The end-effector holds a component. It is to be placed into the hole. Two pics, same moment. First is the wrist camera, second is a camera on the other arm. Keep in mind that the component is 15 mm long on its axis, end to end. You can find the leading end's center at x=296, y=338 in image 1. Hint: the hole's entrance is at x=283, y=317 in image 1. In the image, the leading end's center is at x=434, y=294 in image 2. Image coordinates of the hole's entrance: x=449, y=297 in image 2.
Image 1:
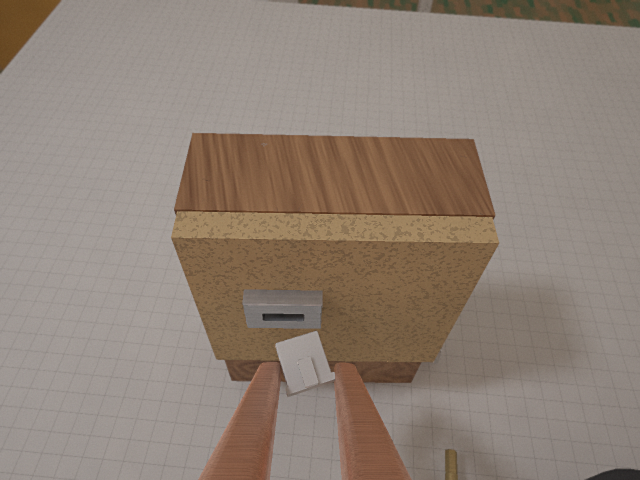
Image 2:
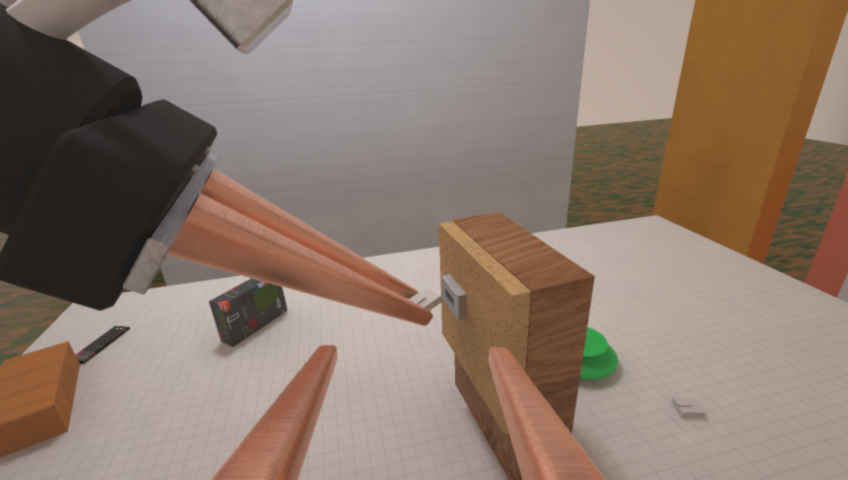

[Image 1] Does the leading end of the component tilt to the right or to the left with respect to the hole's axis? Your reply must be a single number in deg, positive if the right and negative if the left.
-19

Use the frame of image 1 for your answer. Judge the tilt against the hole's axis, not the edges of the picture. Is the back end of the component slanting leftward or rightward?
It slants rightward.

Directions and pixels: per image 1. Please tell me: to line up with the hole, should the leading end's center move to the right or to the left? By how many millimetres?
4.3 mm left

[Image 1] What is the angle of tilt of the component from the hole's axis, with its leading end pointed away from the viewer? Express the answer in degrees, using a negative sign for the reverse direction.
-11

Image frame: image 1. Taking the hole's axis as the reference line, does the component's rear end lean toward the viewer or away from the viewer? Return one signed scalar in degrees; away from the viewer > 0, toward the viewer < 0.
11

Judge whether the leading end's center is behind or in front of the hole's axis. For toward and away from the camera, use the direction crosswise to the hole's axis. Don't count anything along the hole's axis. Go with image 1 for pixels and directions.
in front

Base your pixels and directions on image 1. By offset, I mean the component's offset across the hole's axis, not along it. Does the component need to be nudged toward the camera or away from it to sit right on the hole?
Away from it
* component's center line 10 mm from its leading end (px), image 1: x=306, y=371
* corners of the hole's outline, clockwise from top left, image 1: x=261, y=313, x=304, y=314, x=304, y=321, x=262, y=320
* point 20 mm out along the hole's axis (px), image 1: x=280, y=377
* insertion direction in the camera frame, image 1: [0.00, -0.80, 0.60]
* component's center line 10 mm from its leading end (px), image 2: x=420, y=303
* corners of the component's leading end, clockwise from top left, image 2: x=426, y=287, x=441, y=295, x=442, y=302, x=428, y=293
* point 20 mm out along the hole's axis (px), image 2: x=416, y=304
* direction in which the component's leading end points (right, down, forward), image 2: [0.77, -0.45, 0.45]
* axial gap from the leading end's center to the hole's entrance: 10.8 mm
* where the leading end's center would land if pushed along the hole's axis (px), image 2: x=452, y=290
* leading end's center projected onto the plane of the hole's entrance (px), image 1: x=297, y=306

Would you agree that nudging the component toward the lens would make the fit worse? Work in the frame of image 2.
Yes

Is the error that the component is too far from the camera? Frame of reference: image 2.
No

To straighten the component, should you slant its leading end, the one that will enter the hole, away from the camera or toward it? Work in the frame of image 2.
toward

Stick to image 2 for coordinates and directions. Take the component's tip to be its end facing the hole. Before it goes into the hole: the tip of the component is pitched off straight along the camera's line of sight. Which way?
Away from the lens
